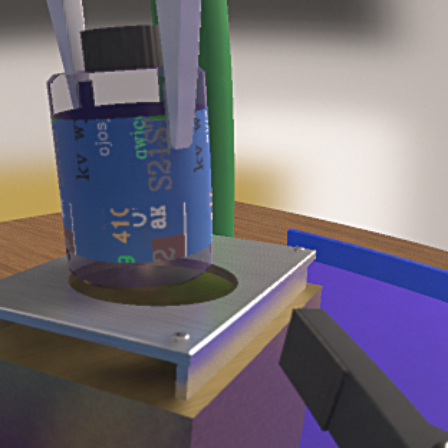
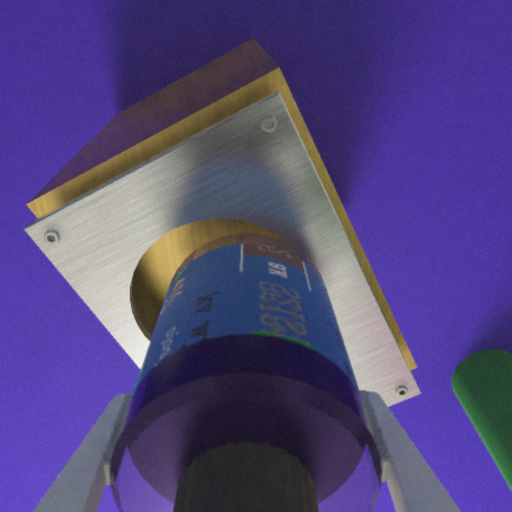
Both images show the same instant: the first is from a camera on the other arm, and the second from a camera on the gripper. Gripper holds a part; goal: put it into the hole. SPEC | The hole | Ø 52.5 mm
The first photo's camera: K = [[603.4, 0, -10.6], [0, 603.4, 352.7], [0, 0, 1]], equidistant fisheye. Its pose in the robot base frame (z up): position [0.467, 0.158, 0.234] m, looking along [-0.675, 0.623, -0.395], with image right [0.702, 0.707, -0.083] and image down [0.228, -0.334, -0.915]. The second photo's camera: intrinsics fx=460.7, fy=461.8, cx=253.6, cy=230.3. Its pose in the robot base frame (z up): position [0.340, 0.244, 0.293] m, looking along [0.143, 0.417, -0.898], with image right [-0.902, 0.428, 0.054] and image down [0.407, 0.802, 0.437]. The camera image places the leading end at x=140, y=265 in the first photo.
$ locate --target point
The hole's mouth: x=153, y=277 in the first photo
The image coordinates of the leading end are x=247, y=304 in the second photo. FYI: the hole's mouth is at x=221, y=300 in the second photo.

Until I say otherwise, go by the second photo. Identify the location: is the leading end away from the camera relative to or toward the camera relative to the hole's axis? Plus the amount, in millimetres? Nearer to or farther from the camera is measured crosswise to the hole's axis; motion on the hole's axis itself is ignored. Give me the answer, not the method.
Away, 0.3 mm
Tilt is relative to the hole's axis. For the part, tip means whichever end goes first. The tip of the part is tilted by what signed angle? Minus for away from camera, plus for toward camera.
-4.7°
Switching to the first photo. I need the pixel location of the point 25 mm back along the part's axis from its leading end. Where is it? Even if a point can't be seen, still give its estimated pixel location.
x=135, y=187
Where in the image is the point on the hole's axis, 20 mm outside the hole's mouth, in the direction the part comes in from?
x=152, y=213
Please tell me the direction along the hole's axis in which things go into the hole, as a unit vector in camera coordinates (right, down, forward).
[0.08, 0.91, 0.40]
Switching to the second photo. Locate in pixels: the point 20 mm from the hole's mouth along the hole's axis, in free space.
x=220, y=345
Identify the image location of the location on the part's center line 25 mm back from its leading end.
x=247, y=358
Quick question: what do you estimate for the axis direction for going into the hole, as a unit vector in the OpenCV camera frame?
[-0.05, -0.44, 0.90]
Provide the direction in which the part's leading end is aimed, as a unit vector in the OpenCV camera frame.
[-0.01, -0.36, 0.93]
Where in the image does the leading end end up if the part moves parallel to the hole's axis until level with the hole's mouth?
x=247, y=300
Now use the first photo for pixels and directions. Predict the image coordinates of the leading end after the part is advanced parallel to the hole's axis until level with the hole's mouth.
x=140, y=271
